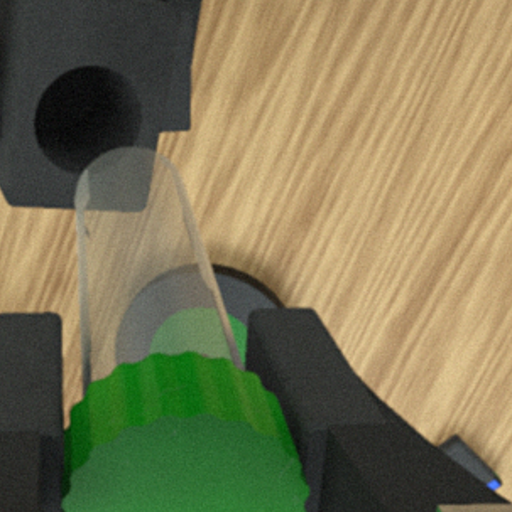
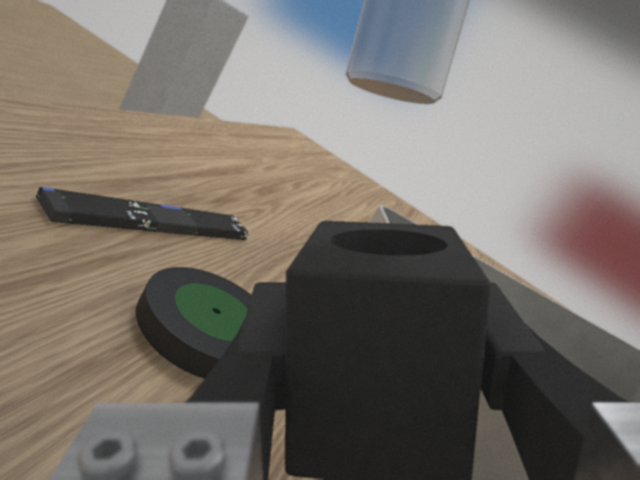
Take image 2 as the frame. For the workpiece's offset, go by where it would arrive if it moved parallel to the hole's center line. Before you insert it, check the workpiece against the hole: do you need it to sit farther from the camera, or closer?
Closer
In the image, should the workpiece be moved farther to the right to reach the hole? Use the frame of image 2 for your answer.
Yes
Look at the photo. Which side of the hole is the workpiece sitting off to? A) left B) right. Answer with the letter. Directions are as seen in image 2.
A
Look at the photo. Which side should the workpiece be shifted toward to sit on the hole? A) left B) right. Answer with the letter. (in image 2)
B
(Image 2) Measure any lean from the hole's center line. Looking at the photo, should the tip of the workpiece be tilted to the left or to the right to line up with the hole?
To the right.
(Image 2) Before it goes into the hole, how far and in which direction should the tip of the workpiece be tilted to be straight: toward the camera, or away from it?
6° away from the camera
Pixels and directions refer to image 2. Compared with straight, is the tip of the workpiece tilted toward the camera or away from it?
The tip is tilted 6° toward the camera.
